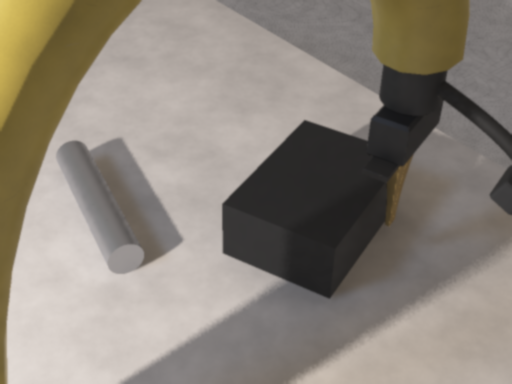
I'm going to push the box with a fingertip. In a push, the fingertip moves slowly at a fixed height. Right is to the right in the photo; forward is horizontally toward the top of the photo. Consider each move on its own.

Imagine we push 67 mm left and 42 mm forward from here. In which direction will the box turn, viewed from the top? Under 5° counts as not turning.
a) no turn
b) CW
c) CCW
a

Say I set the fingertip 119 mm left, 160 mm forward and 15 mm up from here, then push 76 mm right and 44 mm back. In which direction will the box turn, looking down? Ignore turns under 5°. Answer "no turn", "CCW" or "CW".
CW

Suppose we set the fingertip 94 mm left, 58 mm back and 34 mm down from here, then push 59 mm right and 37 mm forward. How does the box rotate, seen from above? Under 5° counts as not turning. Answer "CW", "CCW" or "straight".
CCW

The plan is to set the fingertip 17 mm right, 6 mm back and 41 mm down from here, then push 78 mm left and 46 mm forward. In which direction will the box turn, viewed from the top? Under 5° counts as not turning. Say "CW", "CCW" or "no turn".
no turn

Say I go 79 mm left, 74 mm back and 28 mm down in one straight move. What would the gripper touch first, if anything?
The box
